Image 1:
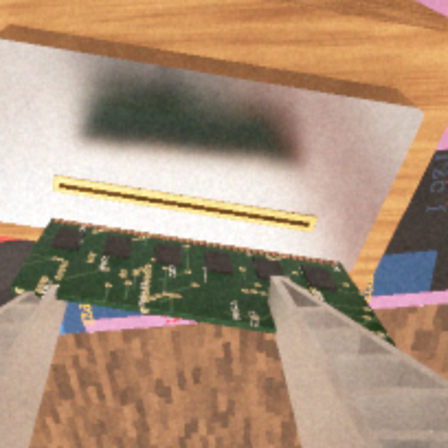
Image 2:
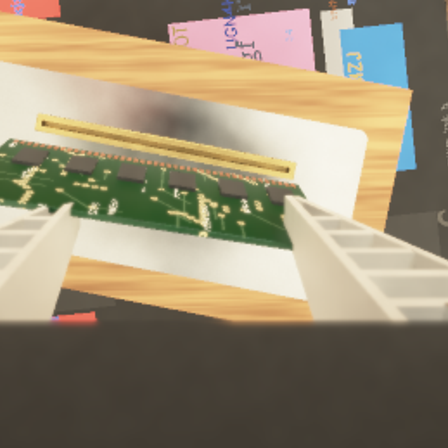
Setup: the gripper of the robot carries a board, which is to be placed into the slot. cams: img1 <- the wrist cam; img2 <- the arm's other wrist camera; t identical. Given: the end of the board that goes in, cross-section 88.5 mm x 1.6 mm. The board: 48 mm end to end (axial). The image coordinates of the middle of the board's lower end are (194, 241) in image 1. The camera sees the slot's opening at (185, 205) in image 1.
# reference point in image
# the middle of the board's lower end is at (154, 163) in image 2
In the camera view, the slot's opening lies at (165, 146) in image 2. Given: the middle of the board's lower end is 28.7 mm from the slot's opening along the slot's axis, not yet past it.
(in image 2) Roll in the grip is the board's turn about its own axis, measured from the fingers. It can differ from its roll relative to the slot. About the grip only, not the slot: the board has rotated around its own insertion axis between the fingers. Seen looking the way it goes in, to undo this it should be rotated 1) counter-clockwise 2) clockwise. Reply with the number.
1
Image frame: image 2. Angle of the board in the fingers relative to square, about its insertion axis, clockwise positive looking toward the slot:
+9°
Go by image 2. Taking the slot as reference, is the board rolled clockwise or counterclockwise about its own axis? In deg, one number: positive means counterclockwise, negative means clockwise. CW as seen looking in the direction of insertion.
1
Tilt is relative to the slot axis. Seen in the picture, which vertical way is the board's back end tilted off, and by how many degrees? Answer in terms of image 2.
Down, 11°
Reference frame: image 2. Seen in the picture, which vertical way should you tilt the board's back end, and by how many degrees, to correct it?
Up, 11°
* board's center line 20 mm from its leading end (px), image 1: (197, 268)
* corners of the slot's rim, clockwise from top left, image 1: (63, 183), (305, 221), (303, 226), (63, 188)
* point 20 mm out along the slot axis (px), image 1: (186, 235)
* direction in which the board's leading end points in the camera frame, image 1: [0.08, -0.43, 0.90]
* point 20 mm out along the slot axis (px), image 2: (162, 151)
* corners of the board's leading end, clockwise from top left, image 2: (17, 139), (291, 183), (290, 187), (16, 144)
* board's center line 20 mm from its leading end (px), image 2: (151, 184)
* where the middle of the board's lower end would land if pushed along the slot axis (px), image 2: (159, 155)
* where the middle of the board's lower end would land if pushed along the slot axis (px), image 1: (190, 197)
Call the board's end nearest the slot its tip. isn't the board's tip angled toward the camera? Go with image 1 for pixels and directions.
no
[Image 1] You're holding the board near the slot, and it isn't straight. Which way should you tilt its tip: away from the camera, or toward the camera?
toward
